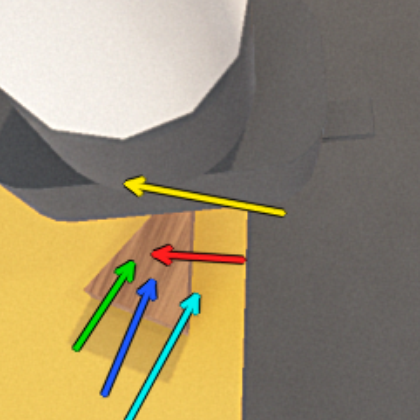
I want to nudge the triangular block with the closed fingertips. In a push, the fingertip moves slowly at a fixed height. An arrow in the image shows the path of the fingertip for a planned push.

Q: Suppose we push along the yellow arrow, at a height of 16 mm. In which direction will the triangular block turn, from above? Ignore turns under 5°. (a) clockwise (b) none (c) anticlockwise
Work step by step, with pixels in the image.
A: The push goes from (282, 213) to (127, 183).
In the image, it goes mostly left.
The center of mass is at (156, 267).
The push's line passes above the center of mass.
Pushing left, above the center of mass, turns it counterclockwise.
Answer: c
